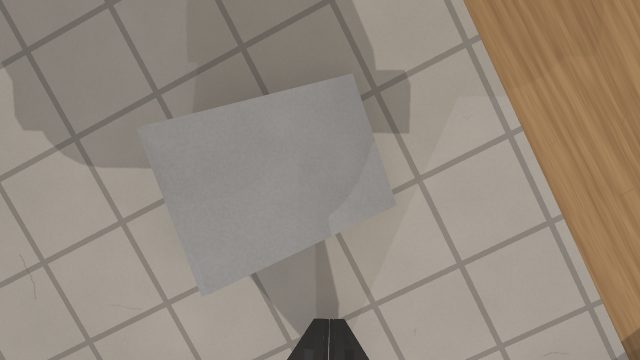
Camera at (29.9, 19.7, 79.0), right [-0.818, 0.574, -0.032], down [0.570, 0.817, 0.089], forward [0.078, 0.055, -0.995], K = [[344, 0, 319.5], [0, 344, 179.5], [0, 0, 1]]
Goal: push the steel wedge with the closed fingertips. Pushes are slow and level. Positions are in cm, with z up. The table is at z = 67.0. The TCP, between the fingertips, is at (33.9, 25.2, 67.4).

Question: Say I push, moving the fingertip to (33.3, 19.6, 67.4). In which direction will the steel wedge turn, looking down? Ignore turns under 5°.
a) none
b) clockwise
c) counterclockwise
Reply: b
